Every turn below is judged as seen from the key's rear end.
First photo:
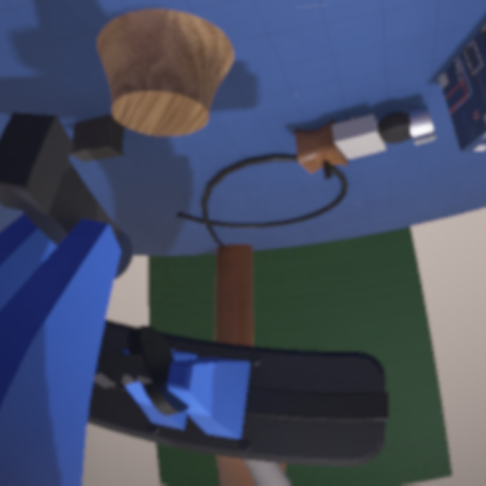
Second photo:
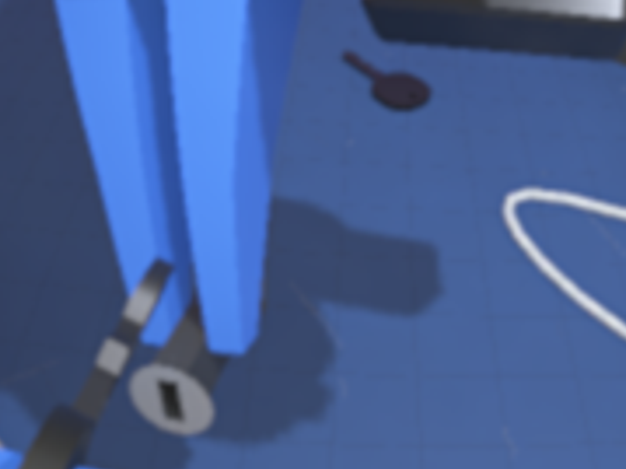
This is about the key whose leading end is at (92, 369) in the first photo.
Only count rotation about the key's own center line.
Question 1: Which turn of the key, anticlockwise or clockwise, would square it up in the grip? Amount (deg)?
30° anticlockwise

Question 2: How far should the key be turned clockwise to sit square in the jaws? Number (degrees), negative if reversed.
-30

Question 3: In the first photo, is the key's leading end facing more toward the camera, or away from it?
toward

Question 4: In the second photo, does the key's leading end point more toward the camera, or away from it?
away
